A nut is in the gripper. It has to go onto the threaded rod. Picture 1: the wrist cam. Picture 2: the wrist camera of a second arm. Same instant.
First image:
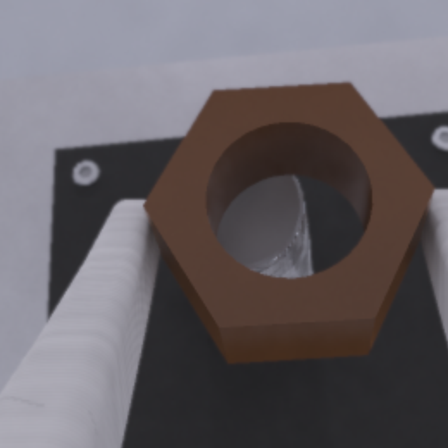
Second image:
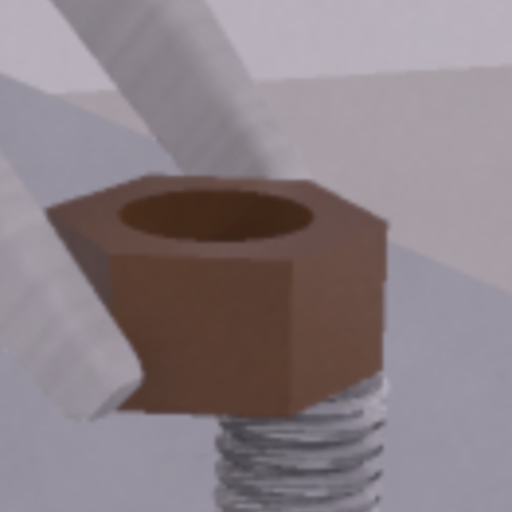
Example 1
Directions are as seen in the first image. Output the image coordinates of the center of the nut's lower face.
(290, 244)
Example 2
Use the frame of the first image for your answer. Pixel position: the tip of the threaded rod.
(237, 205)
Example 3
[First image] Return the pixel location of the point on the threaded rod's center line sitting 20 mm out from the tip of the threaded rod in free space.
(219, 125)
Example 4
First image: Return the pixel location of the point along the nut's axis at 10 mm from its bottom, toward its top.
(289, 210)
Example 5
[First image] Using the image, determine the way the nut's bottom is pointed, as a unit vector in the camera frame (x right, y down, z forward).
[0.02, 0.52, 0.85]
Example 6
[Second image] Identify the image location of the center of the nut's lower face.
(216, 366)
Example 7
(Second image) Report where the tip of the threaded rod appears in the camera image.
(303, 375)
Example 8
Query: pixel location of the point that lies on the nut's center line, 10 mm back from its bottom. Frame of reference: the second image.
(216, 256)
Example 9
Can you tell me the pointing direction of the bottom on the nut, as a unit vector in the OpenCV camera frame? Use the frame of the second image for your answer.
[-0.03, 0.87, 0.49]
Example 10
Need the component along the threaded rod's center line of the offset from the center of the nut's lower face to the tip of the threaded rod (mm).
1 mm
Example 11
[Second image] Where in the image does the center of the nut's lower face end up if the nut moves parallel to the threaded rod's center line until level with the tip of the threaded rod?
(216, 377)
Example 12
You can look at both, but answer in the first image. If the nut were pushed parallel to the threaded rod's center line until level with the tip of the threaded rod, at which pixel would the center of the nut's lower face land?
(291, 247)
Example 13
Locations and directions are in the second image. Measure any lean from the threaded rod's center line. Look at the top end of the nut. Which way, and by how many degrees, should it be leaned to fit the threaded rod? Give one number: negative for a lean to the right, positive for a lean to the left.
-2.2°
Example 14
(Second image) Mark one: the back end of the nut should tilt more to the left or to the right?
right
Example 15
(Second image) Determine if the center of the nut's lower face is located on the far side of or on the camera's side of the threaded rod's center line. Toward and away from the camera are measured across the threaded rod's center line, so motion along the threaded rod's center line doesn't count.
Camera's side
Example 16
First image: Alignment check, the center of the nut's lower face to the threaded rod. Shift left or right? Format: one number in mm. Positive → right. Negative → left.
-5
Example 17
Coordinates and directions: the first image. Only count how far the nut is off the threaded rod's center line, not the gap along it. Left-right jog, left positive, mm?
5 mm
